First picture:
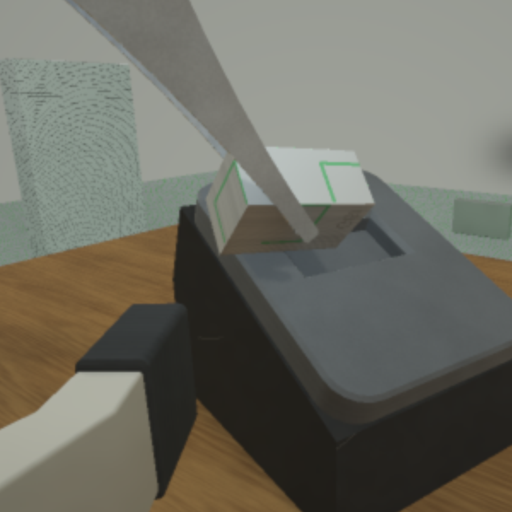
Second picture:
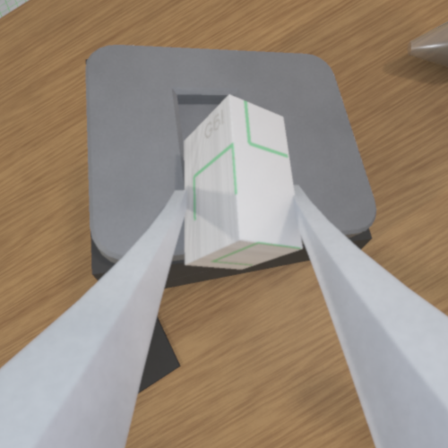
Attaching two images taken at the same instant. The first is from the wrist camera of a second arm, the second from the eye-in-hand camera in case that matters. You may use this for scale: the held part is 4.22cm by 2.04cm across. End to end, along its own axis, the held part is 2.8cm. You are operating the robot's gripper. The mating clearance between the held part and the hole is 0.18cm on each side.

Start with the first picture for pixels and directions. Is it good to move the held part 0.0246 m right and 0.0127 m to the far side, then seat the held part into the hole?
No. Swing the held part's rear end 14.0° left and 16.6° to the far side, pivoting on its leading end. Turn it 7.3° counterclockwise, as seen from its rear end. Then make that move, and push it straight in.
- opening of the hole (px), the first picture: (342, 240)
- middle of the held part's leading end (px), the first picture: (273, 225)
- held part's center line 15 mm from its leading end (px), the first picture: (289, 199)
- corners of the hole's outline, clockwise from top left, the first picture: (272, 229), (371, 213), (408, 250), (307, 272)
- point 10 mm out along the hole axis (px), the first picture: (350, 217)
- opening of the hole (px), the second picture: (215, 141)
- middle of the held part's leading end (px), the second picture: (211, 203)
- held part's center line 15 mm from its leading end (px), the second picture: (238, 186)
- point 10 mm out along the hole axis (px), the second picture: (220, 127)
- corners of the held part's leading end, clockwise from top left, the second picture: (183, 141), (233, 156), (241, 269), (184, 265)
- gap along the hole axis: 0.0065 m
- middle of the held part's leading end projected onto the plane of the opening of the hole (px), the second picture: (208, 210)
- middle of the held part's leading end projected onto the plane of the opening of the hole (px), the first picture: (269, 240)
